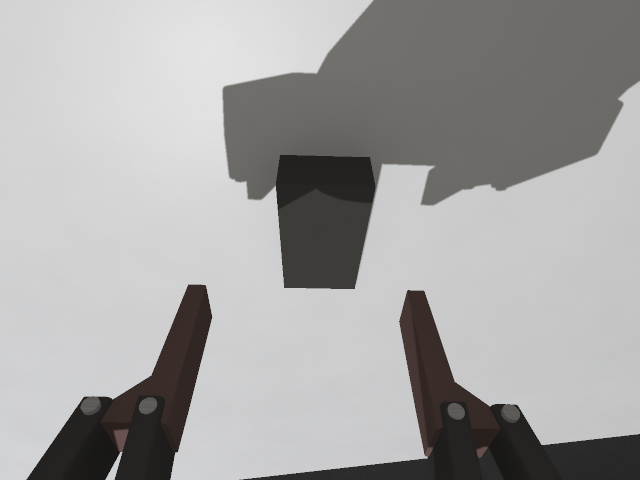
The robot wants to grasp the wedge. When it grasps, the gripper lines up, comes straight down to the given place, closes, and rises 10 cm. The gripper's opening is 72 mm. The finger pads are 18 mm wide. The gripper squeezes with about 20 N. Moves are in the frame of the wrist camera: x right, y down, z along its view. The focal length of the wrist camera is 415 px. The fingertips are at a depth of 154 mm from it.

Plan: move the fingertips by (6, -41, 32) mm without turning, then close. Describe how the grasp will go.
It's held firmly, and lifts cleanly.

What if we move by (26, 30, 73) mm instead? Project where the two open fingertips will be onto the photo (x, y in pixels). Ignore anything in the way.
(293, 336) and (424, 339)

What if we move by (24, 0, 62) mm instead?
(286, 284) and (424, 287)
